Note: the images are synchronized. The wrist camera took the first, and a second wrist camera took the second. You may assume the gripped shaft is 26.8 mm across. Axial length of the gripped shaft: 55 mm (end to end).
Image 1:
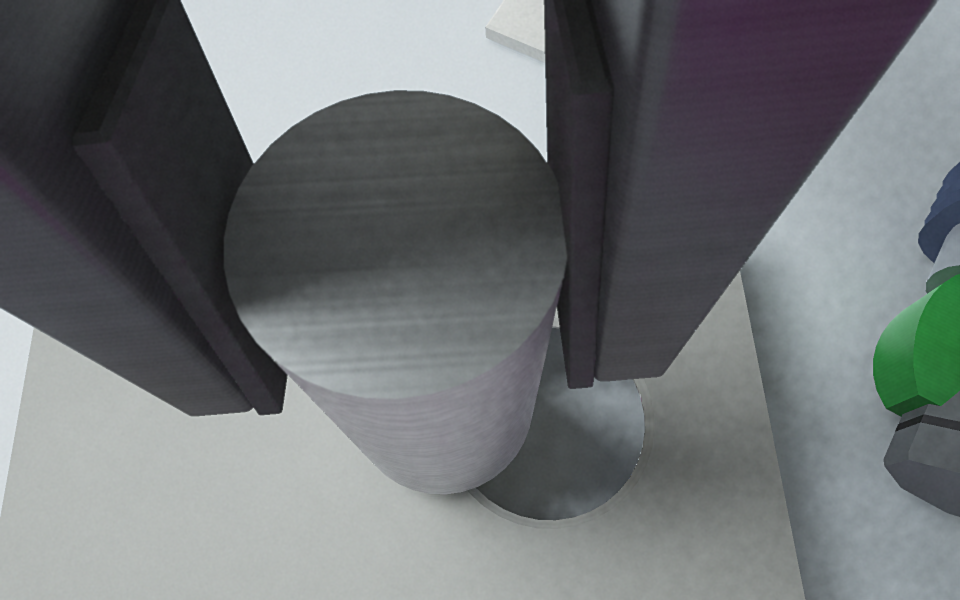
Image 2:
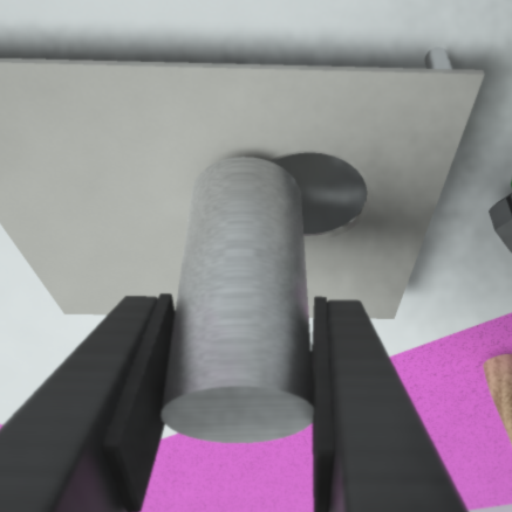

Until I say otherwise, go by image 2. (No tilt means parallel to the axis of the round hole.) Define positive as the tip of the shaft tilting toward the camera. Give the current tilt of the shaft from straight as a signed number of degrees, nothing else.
-2
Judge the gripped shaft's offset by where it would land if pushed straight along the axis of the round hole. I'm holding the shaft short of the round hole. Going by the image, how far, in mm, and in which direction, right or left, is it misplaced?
15 mm, left
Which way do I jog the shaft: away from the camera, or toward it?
away
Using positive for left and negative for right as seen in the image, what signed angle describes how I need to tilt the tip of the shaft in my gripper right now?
-2°
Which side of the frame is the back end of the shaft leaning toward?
Right
